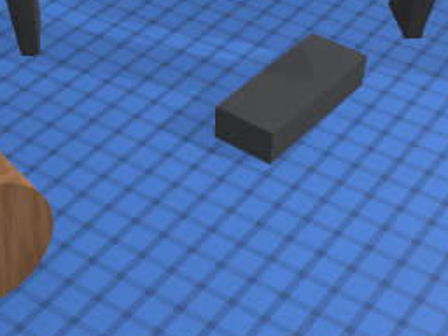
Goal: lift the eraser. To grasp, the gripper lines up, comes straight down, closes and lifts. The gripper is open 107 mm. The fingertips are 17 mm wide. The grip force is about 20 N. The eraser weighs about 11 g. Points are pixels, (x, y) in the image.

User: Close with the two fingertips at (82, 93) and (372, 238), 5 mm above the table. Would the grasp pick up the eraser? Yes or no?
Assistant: No
